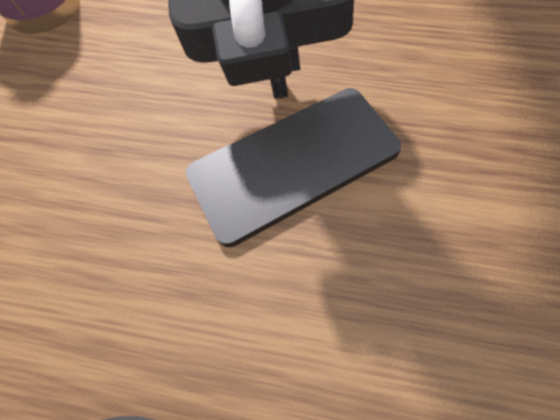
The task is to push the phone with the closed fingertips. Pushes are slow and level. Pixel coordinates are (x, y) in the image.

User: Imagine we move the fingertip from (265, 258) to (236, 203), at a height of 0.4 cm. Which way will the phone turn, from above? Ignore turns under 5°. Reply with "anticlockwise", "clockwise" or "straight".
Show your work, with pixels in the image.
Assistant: In the image, it goes mostly up.
The center of mass is at (295, 160).
The push's line passes left of the center of mass.
Pushing up, left of the center of mass, turns it clockwise.
Answer: clockwise
